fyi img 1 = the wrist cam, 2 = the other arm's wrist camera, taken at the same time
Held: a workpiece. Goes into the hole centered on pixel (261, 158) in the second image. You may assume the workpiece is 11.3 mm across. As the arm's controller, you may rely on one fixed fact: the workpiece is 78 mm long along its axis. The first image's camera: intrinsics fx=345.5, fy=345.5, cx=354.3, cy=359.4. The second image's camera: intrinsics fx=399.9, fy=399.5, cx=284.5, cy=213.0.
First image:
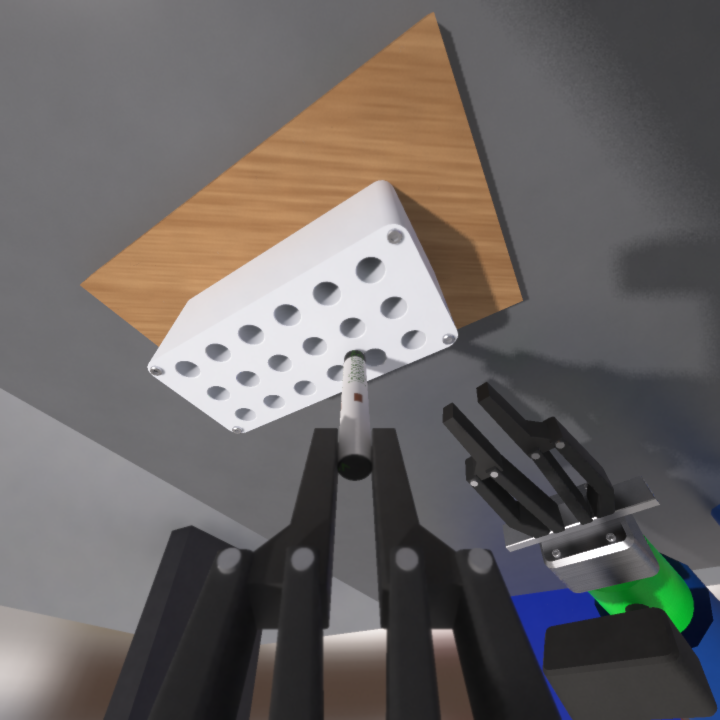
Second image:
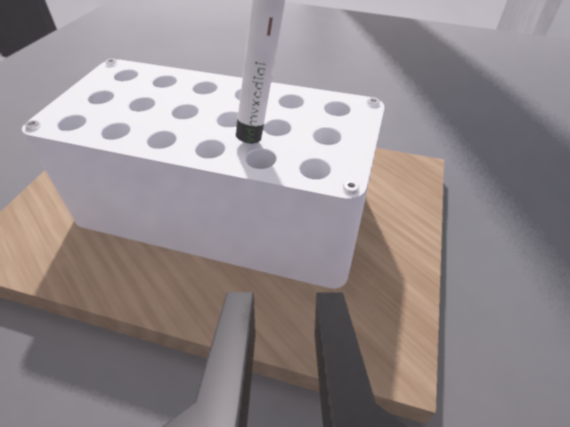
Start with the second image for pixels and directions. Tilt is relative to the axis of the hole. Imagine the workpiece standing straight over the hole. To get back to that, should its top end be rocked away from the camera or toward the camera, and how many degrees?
Toward the camera, 10 degrees.

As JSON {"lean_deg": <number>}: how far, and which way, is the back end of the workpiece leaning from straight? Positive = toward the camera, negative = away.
{"lean_deg": -10}

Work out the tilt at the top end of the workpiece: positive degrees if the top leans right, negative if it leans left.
+12°

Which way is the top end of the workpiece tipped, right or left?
It's tipped right.

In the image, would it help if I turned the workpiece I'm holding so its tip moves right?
Yes

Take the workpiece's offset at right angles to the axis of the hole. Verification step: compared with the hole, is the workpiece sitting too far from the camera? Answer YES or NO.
YES

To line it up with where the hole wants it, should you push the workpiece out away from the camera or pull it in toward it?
Pull in

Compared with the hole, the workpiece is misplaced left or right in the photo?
Left
